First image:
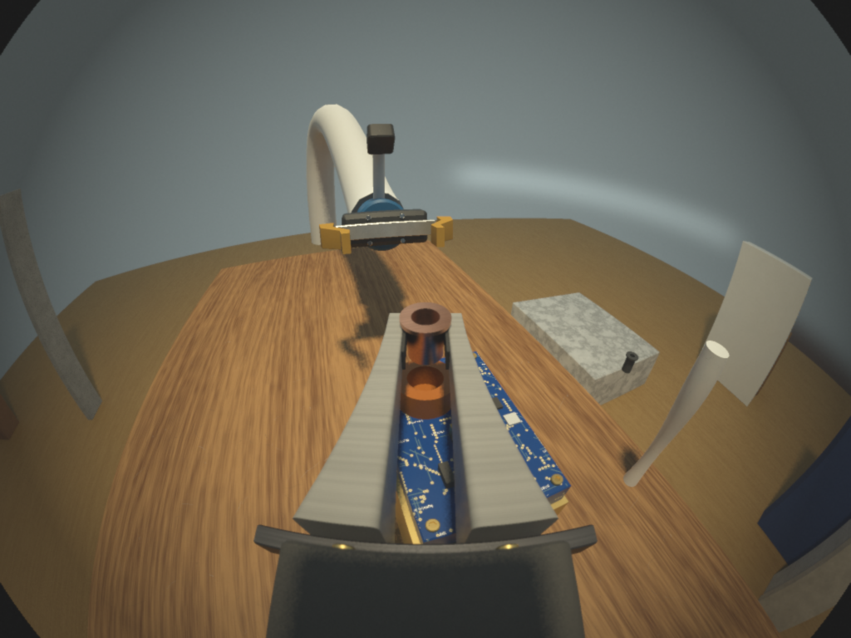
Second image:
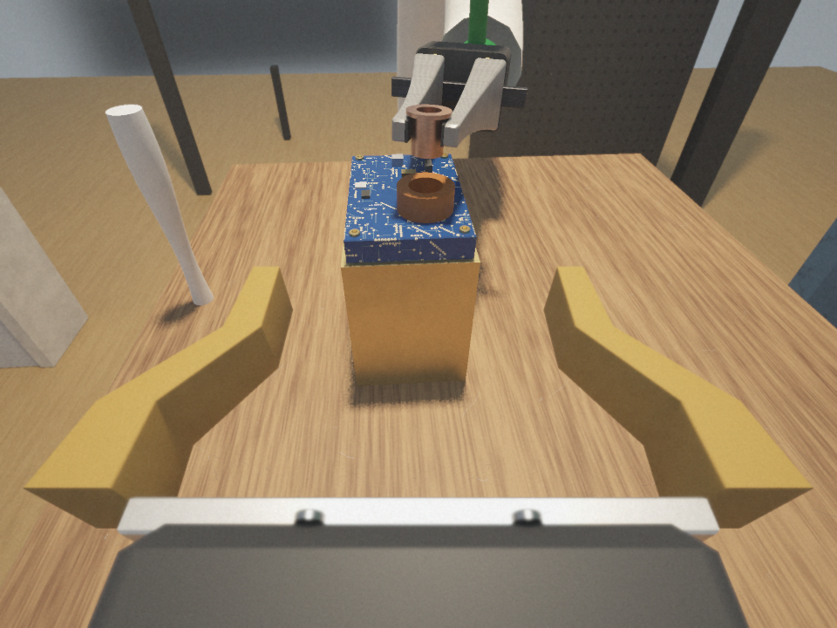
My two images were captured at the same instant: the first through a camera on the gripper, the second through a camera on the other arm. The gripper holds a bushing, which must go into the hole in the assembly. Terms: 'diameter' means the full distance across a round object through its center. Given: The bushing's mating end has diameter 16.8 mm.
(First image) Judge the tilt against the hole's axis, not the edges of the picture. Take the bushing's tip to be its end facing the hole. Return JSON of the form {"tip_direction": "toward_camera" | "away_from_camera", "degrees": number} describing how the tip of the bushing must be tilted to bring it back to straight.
{"tip_direction": "toward_camera", "degrees": 5}
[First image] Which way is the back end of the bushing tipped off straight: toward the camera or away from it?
The back end is tipped toward the camera.
